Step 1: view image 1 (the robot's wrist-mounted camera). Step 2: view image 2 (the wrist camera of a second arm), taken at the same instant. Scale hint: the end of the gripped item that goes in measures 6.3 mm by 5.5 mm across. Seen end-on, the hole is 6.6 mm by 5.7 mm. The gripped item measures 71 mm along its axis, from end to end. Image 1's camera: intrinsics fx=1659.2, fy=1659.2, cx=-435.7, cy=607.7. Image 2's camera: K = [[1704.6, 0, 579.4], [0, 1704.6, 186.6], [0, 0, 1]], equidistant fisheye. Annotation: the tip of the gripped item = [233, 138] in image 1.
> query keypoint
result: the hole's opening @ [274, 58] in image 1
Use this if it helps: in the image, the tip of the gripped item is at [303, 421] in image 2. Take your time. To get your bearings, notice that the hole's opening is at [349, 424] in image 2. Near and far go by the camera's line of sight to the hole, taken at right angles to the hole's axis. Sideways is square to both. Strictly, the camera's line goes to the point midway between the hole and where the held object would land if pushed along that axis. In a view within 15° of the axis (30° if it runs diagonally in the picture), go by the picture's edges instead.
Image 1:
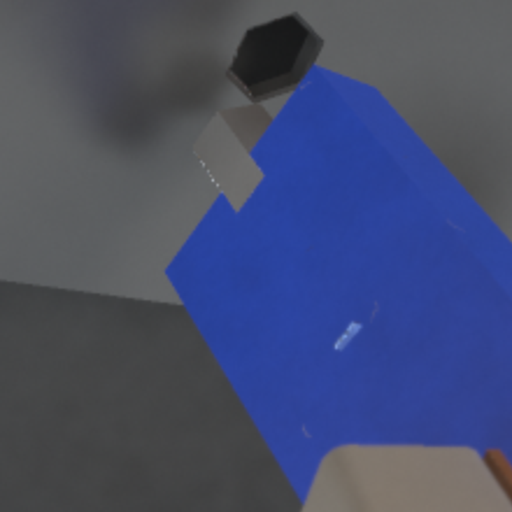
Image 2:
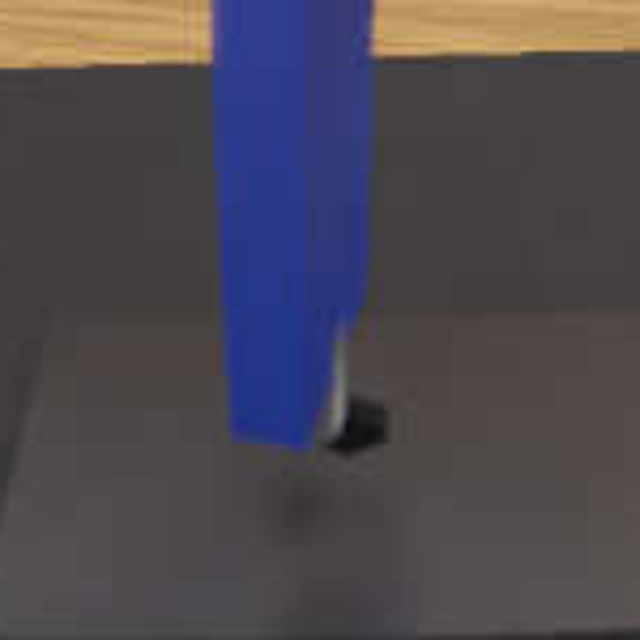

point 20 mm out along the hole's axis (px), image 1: [374, 184]
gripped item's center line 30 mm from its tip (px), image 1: [408, 380]
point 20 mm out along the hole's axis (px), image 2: [329, 215]
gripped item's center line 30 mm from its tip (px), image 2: [299, 81]
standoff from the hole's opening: 4.8 mm
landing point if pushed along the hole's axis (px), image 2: [309, 467]
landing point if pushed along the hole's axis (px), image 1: [213, 110]
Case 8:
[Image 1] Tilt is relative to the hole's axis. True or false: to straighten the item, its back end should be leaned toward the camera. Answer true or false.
true
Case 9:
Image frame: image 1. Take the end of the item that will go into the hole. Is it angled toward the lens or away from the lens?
Toward the lens
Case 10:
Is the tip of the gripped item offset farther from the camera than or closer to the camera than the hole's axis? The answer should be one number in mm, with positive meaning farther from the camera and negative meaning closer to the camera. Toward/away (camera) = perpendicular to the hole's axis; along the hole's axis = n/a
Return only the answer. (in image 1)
0.4
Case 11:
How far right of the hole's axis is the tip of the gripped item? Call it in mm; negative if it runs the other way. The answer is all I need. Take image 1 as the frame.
-5.4
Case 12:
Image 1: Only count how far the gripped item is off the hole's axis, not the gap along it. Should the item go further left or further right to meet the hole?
right
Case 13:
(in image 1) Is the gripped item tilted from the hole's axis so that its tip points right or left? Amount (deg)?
left, 0.5°
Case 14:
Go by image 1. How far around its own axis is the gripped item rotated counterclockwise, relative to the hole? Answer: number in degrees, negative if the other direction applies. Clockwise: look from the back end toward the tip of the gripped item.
-11.6
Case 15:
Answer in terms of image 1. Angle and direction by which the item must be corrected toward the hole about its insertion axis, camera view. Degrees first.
11.6° counterclockwise
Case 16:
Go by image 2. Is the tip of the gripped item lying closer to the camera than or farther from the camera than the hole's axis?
closer
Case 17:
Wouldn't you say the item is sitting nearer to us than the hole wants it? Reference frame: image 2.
Yes
